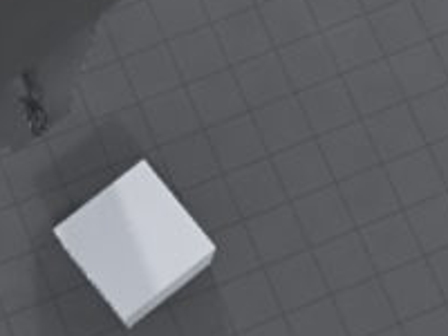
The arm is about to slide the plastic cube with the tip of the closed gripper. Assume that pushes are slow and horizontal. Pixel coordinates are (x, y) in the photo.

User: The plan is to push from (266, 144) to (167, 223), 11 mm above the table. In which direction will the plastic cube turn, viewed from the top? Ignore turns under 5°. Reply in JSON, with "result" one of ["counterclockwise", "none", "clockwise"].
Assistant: {"result": "none"}
